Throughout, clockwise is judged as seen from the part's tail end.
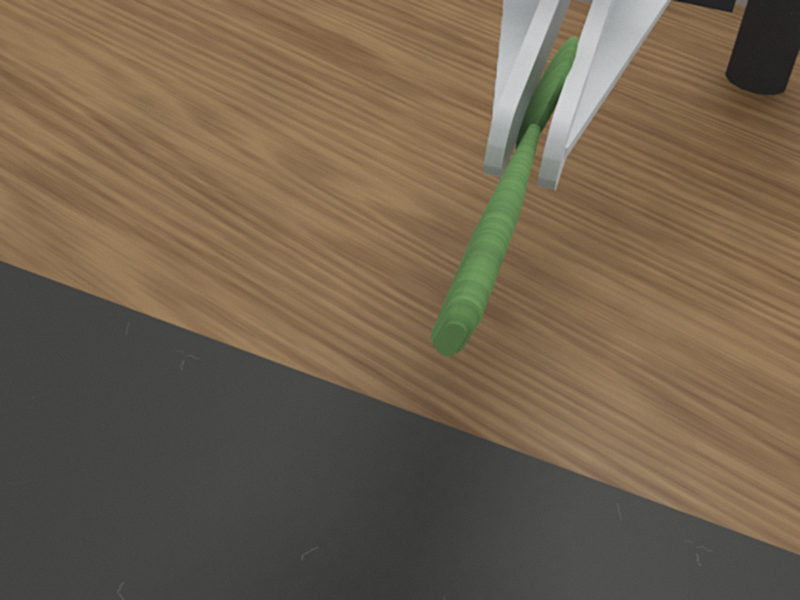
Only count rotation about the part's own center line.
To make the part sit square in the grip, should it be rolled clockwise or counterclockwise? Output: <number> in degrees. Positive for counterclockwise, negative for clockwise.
-16
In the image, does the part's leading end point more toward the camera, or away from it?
toward
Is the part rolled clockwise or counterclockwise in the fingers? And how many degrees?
16° counterclockwise
